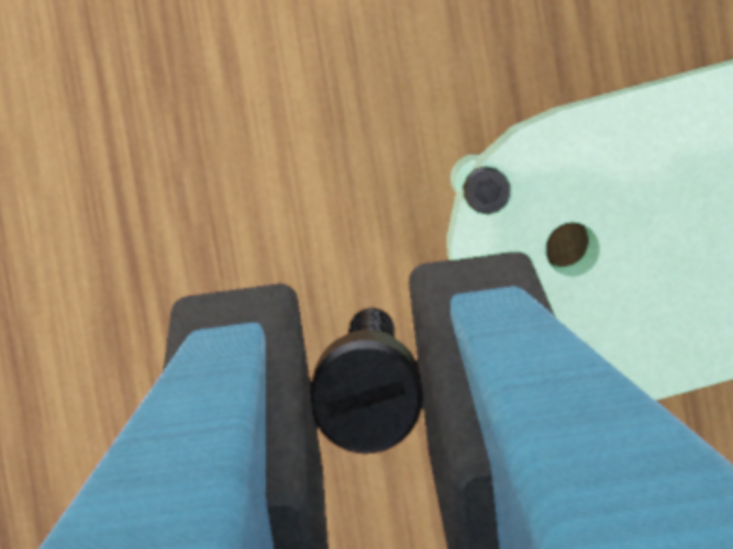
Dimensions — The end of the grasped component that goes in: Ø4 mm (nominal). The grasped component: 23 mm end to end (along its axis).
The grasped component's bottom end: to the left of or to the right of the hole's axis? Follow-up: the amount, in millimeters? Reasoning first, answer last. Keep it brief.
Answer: Leading end at (371,330), hole at (572,249)
Gap along the axis ≈ 21.1 mm
Pushed straight in, it lands at (368,287)
Its miss has a component of 203.9 px to the left
Scale that way ≈ 10.24 px/mm
Offset = 203.9 / 10.24 = 19.9 mm
So: 19.9 mm left
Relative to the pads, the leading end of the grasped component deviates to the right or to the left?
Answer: Right
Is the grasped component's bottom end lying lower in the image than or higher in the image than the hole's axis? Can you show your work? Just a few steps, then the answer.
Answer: Leading end at (371,330), hole at (572,249)
Gap along the axis ≈ 21.1 mm
Pushed straight in, it lands at (368,287)
Its miss has a component of 37.6 px toward the bottom of the picture
Scale that way ≈ 10.21 px/mm
Offset = 37.6 / 10.21 = 3.7 mm
So: Lower
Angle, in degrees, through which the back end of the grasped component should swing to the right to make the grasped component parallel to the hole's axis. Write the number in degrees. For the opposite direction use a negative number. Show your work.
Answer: Leading end at (371,330)
20 mm back along its center line: (366,388)
If it were straight, that would be at (376,387)
The difference has a component of 9.6 px to the left
At about 14.74 px/mm, that's 9.6 / 14.74 = 0.7 mm
Its back end leans asin(0.7 / 20) = 2° that way, so its leading end points to the right
So: 2
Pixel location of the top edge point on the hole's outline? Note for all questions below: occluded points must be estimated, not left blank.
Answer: (572,221)
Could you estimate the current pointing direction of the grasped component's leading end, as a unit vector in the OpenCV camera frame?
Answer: [0.00, -0.03, 1.00]
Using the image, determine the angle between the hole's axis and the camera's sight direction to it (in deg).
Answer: 12
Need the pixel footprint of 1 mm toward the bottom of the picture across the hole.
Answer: 10.2
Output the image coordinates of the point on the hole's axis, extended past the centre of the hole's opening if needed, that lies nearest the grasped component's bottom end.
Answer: (613,284)
